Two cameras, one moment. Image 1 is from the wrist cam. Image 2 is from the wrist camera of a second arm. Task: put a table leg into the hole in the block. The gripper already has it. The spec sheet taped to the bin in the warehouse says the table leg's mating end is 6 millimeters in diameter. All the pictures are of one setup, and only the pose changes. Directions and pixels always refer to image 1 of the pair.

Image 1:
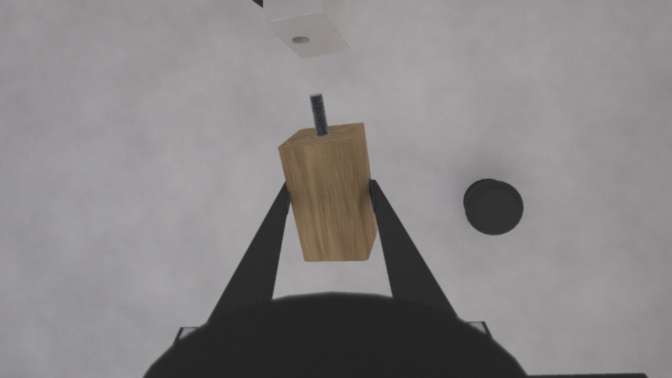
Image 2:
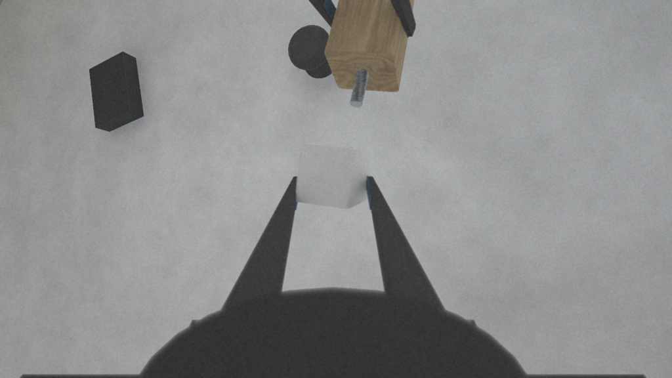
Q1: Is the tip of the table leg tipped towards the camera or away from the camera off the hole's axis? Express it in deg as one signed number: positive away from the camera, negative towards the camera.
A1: -23.6
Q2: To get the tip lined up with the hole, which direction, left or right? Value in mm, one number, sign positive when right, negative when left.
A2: -5.1
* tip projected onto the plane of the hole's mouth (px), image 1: [313, 49]
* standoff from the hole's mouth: 19.5 mm

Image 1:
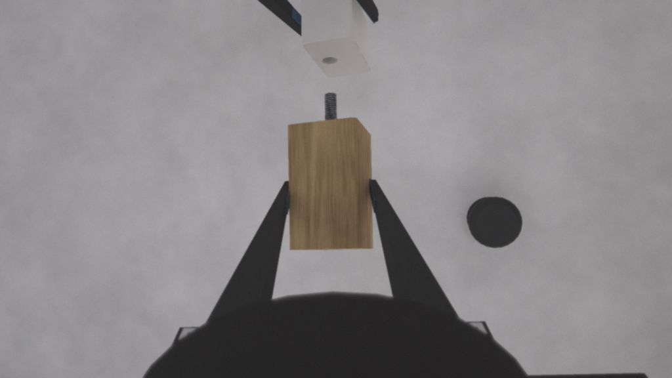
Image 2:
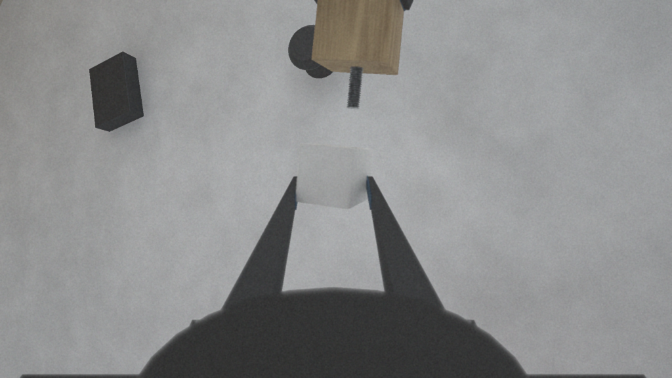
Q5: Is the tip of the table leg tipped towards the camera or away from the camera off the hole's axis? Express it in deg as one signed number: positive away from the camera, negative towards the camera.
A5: 0.0
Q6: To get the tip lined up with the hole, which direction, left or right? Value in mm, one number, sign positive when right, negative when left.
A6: 0.0
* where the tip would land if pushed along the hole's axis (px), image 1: [329, 60]
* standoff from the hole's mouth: 16.9 mm

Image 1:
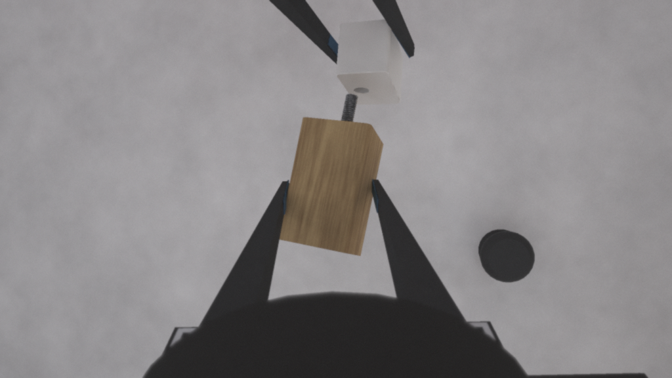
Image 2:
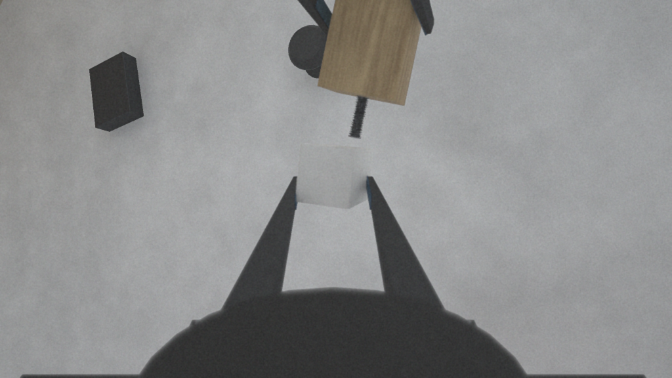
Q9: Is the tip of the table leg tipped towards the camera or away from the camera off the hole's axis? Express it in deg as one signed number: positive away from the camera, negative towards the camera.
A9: -0.2
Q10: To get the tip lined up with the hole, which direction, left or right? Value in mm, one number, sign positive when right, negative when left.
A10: 4.3
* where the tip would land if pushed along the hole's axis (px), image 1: [352, 87]
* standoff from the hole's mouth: 4.3 mm

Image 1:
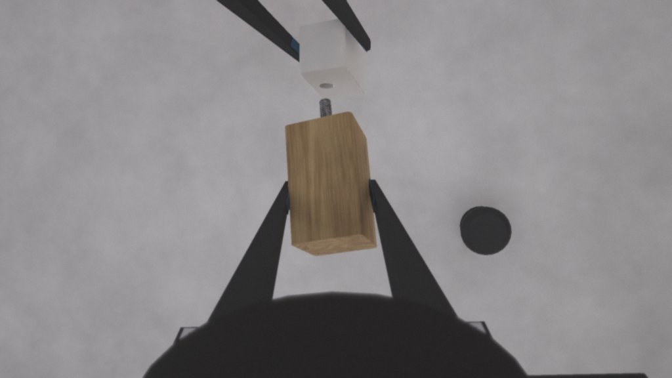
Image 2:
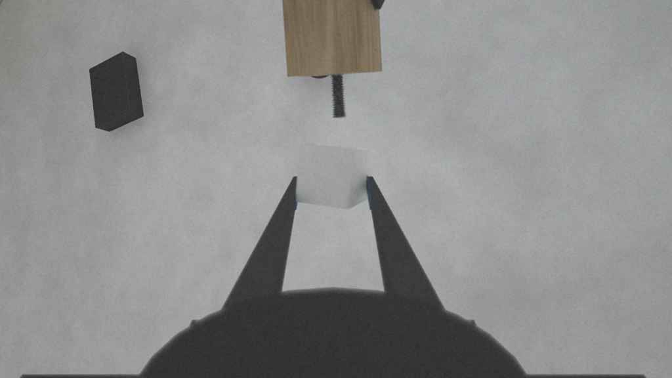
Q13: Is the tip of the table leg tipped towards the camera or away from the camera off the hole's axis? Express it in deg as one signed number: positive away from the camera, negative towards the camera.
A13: 11.0
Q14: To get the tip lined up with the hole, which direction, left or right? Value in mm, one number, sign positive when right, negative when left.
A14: 0.7
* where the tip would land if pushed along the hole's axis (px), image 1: [324, 77]
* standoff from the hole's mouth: 12.1 mm

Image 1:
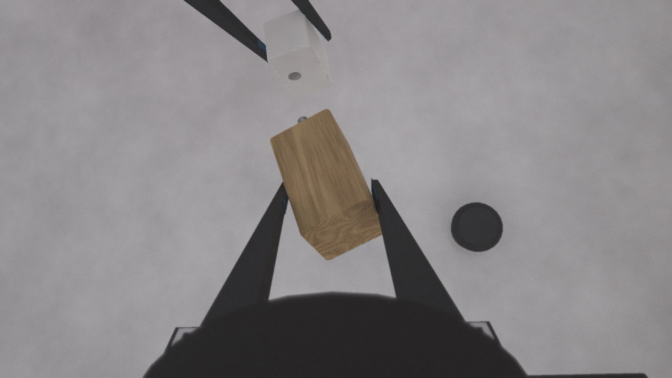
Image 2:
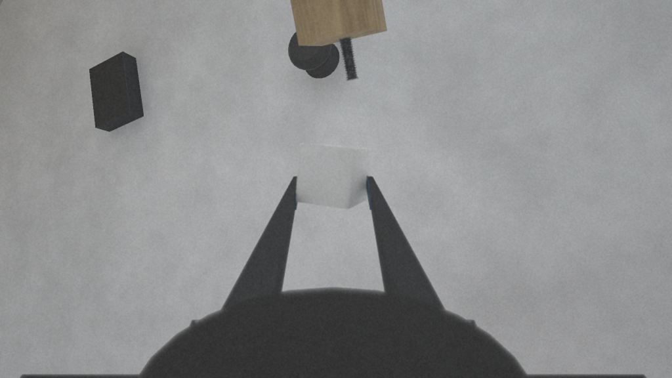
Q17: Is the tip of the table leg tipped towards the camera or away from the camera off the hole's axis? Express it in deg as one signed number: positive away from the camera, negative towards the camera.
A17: 16.2
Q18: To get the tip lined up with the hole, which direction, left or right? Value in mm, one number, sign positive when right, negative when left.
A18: -0.8
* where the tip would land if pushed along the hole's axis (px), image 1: [296, 75]
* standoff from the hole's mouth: 29.0 mm

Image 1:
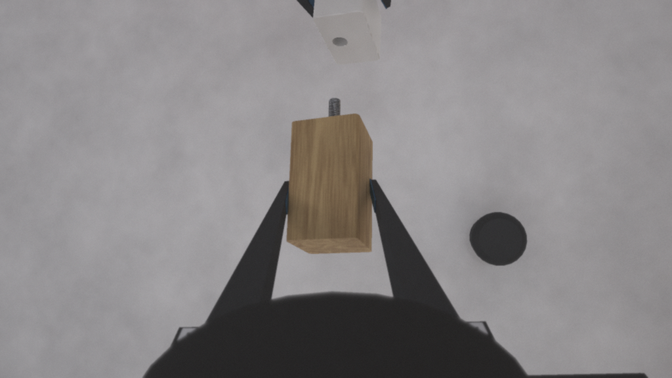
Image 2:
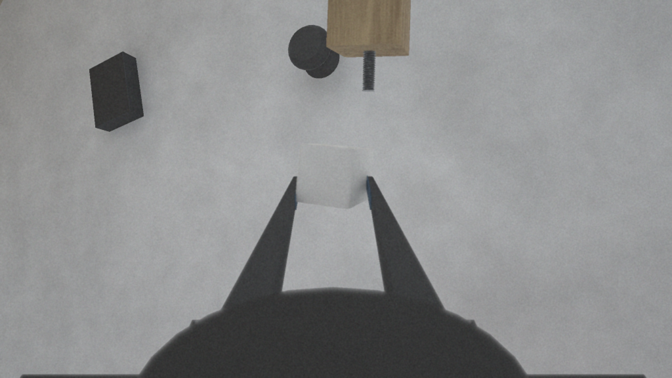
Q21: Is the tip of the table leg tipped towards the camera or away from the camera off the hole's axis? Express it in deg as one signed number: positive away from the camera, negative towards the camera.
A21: 3.8
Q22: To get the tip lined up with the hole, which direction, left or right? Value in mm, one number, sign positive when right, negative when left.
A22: 0.4
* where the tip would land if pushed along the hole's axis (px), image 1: [338, 54]
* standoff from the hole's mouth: 25.8 mm
